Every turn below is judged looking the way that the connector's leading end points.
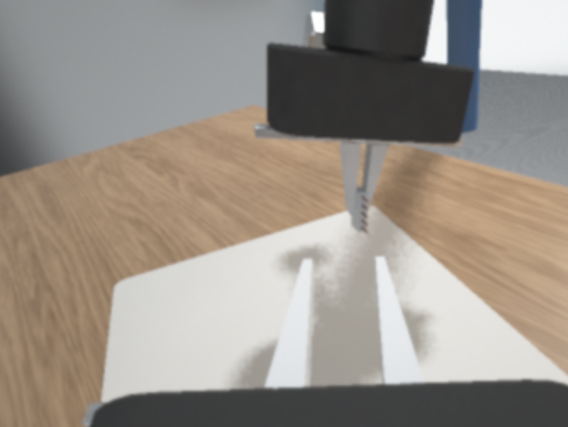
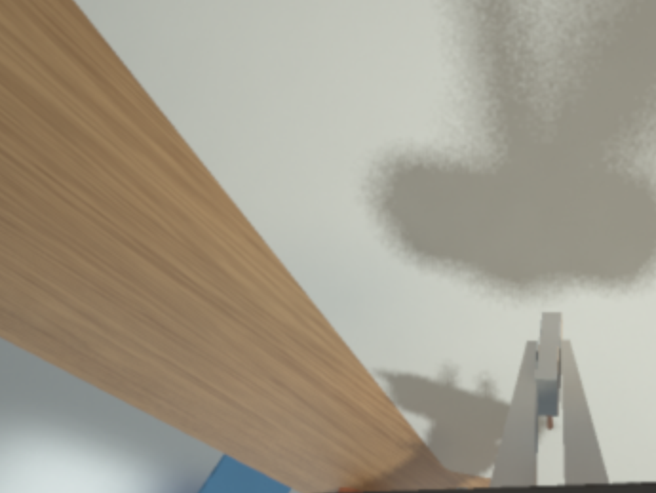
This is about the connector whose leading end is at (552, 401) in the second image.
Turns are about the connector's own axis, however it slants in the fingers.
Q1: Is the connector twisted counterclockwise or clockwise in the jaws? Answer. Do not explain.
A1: clockwise
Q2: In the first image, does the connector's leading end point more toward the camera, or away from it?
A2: toward
